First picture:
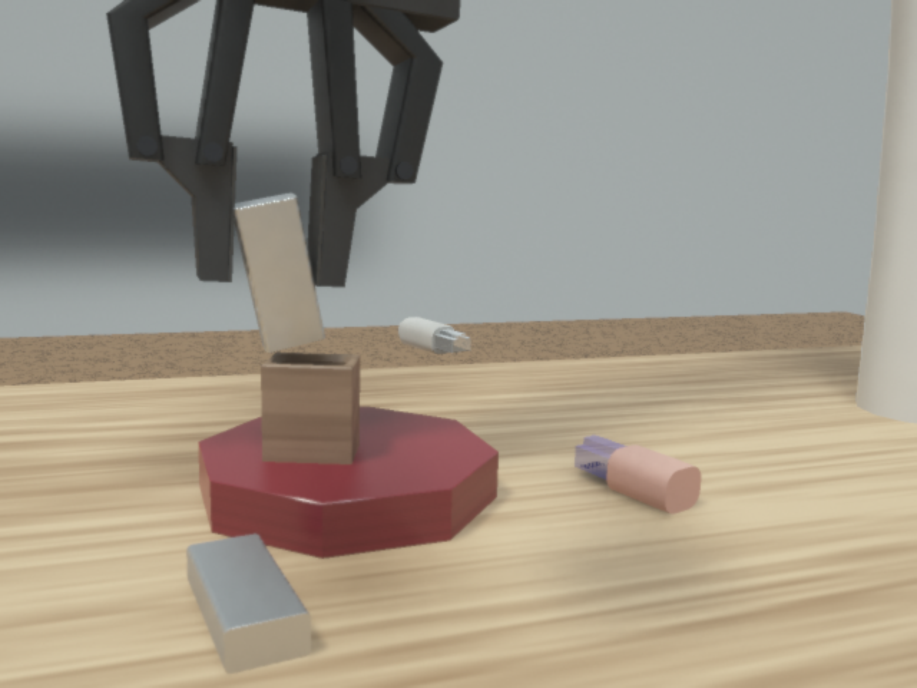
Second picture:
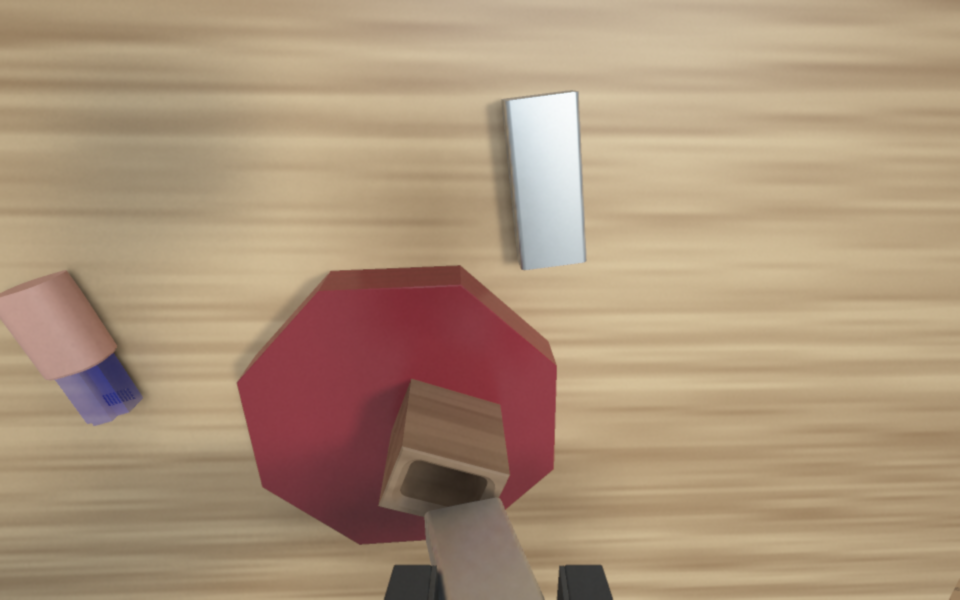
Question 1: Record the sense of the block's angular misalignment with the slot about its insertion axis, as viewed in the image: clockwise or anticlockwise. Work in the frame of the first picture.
anticlockwise
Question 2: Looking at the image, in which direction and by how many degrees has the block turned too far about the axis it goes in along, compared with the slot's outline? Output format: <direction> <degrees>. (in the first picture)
counterclockwise 21
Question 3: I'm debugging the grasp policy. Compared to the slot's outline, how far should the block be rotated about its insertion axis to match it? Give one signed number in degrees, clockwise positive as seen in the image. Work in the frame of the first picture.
21°
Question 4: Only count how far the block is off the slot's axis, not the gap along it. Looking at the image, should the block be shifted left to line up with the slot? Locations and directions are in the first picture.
No
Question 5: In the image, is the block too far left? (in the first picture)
Yes
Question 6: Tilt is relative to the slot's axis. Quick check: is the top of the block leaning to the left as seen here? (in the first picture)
Yes.
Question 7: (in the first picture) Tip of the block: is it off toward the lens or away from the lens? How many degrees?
Away from the lens, 7°
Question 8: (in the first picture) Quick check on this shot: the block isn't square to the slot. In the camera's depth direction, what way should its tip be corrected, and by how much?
Toward the camera, 7°
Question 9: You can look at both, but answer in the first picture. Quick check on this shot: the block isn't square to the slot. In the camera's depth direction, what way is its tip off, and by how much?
Away from the camera, 7°
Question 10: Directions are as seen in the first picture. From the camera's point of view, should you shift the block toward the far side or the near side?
The near side
